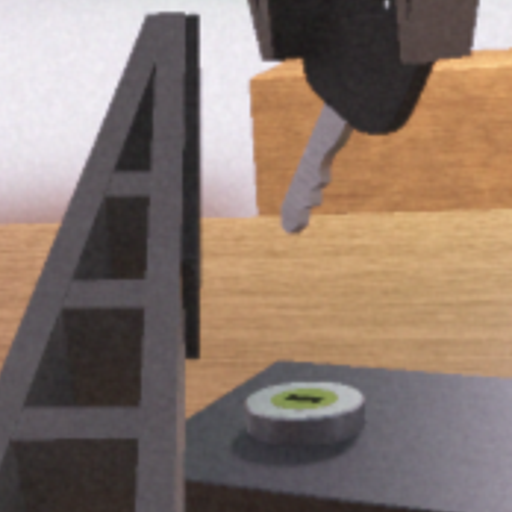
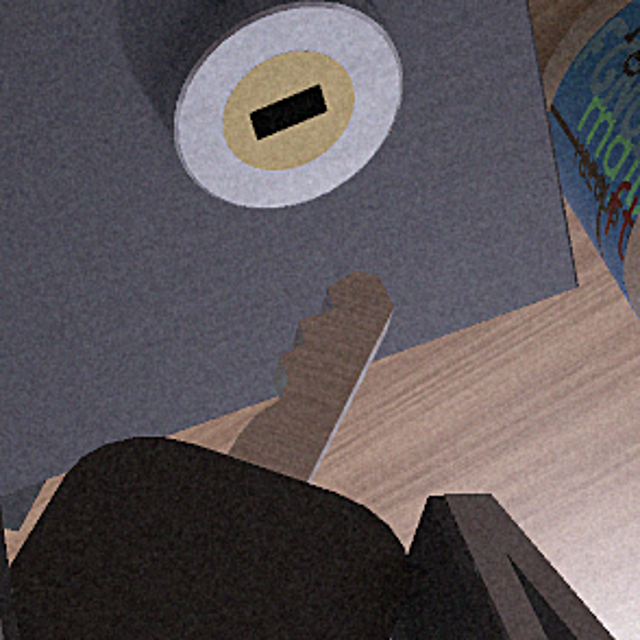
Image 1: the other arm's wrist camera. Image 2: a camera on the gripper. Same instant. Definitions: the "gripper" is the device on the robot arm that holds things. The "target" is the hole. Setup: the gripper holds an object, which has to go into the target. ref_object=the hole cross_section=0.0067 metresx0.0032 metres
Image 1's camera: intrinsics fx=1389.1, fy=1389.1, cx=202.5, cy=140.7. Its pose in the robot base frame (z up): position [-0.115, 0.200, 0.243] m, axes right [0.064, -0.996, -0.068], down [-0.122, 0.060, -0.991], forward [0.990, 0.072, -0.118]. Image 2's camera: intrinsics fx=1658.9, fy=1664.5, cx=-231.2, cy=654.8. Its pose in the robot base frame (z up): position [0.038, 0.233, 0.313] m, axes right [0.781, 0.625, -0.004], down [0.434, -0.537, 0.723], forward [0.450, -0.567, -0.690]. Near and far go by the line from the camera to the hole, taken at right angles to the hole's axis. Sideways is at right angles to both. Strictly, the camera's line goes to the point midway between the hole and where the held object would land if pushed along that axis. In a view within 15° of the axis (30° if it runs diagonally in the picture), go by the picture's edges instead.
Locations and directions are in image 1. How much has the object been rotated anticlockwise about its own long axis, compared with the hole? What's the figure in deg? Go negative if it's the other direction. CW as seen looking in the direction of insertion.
-26

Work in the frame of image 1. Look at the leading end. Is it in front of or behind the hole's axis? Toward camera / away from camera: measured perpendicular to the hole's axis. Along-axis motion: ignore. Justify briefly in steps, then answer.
Image 1: leading end at [290, 231], hole at [304, 398]
Image 2: leading end at [363, 286], hole at [288, 112]
Let g be the gap along the axis, d the offset away from image 1's camera, and s the offset to the right in image 1
s ≈ -0.6 mm
In image 1 it looks 28.8 mm out along the axis: 0.95 g + 0.3 d = 28.8
In image 2 it looks 15.1 mm out along the axis: 0.53 g + 0.79 d + 0.29 s = 15.1
Solving: g = 30.7 mm, d = -1.3 mm
Answer: In front

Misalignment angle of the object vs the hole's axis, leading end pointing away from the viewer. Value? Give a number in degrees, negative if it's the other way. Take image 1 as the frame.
20

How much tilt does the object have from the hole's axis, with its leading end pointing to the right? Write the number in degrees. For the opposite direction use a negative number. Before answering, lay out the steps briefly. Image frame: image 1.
Leading end at [290, 231]
30 mm back along its center line: [353, 82]
If it were straight, that would be at [279, 59]
The difference has a component of 71.3 px to the right
At about 5.97 px/mm, that's 71.3 / 5.97 = 11.9 mm
Its tail end leans asin(11.9 / 30) = 23° that way, so its leading end points to the left
Answer: -23
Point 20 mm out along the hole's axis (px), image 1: [297, 288]
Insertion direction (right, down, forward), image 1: [0.07, 0.99, 0.12]
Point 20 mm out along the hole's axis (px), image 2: [337, 228]
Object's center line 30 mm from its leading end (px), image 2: [233, 535]
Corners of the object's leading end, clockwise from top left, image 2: [356, 270], [378, 276], [371, 301], [348, 295]
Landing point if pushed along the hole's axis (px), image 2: [284, 99]
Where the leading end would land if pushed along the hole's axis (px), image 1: [300, 401]

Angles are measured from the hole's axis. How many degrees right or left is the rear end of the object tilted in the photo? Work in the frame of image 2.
29° left.

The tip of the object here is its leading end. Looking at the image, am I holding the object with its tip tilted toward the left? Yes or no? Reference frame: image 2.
No
